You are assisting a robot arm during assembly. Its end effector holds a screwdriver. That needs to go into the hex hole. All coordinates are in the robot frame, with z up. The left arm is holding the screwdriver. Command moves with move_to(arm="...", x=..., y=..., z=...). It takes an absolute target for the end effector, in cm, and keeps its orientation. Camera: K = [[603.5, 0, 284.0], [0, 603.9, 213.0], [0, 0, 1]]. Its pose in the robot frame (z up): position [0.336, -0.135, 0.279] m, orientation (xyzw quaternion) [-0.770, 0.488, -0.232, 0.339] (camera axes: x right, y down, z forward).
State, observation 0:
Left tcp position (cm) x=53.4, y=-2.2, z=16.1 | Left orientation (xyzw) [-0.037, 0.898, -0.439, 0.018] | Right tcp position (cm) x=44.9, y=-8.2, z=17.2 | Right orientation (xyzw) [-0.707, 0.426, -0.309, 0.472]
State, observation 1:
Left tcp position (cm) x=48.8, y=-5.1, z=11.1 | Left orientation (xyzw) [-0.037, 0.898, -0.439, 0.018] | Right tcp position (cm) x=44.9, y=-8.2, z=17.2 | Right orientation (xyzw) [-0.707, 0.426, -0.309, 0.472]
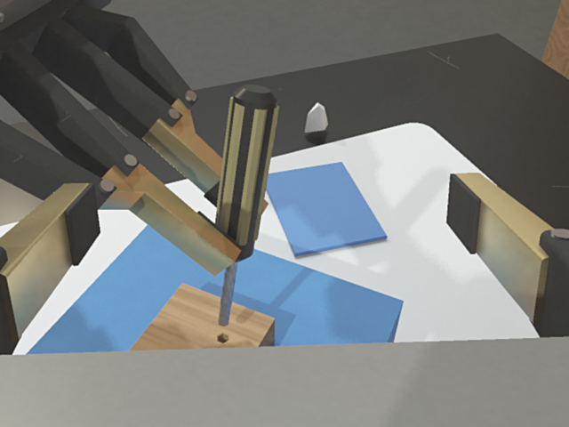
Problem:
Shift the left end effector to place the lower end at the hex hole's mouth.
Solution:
move_to(arm="left", x=48.7, y=-5.1, z=10.2)
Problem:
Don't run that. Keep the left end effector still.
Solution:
move_to(arm="left", x=48.8, y=-5.1, z=11.1)
